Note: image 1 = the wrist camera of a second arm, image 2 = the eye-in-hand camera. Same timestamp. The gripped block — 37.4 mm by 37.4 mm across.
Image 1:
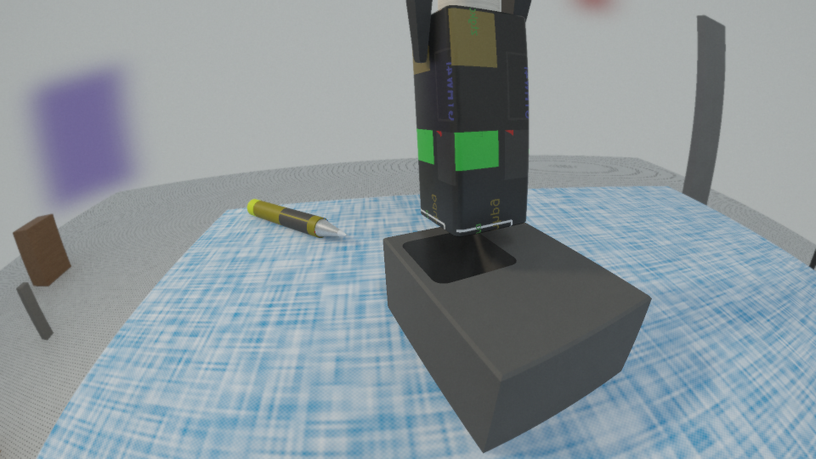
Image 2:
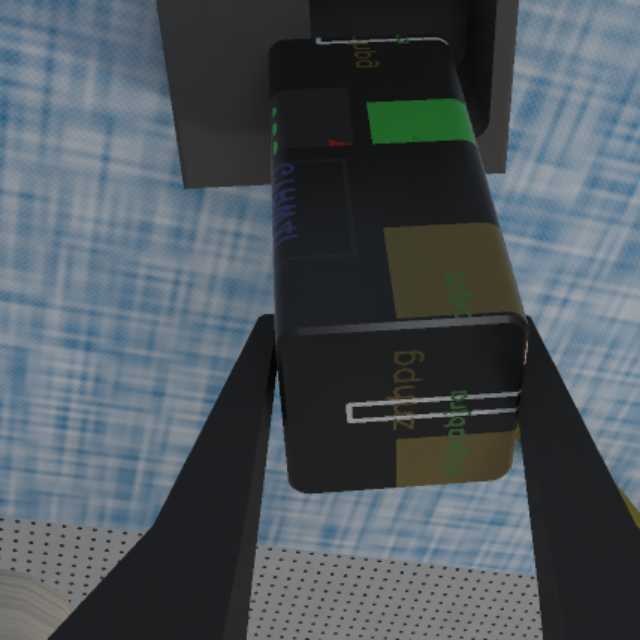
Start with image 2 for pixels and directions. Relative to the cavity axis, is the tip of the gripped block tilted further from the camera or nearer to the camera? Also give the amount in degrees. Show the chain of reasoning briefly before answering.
If it were straight, the gripped block would be seen about 27° from end-on
It's seen about 31° from end-on
Its back end leans 31 - 27 = 4° further from the camera, so its tip points nearer to the camera
Answer: nearer, 4°
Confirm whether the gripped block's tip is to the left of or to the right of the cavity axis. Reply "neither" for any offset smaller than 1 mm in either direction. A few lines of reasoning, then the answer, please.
Tip at (360, 115), cavity at (403, 62)
Gap along the axis ≈ 12.5 mm
Pushed straight in, it lands at (356, 89)
Its miss has a component of 51.5 px to the left
Scale that way ≈ 4.47 px/mm
Offset = 51.5 / 4.47 = 11.5 mm
Answer: left
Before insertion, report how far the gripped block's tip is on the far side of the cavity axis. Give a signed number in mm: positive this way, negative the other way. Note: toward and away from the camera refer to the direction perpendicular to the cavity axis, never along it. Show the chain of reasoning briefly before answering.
Image 2: tip at (360, 115), cavity at (403, 62)
Image 1: tip at (472, 218), cavity at (457, 252)
Let g be the gap along the axis, d the offset away from image 2's camera, and s the offset to the right in image 2
s ≈ -11.5 mm
In image 2 it looks 8.6 mm out along the axis: 0.42 g + 0.9 d + 0.05 s = 8.6
In image 1 it looks 16.1 mm out along the axis: 0.88 g + 0.36 d - 0.3 s = 16.1
Solving: g = 12.6 mm, d = 4.3 mm
Answer: 4.3
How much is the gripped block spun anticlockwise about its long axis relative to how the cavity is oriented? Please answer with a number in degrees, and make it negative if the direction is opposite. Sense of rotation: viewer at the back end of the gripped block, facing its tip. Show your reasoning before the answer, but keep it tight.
Across its tip, its midline runs from (277, 119) to (442, 111)
Matched to the cavity, that would run from (277, 119) to (442, 111)
So it's rolled about 0°
Answer: 0
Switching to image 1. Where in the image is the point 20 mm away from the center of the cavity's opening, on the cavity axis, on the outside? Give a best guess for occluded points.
(459, 210)
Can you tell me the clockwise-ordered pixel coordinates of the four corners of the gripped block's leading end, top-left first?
(420, 213), (482, 202), (527, 222), (457, 238)
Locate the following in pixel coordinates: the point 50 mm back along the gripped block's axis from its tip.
(470, 107)
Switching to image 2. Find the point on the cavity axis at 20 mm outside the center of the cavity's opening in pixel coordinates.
(413, 103)
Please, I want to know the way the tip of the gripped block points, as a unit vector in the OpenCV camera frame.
[-0.10, -0.69, 0.72]
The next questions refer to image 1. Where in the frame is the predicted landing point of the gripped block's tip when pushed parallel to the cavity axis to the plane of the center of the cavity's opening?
(470, 242)
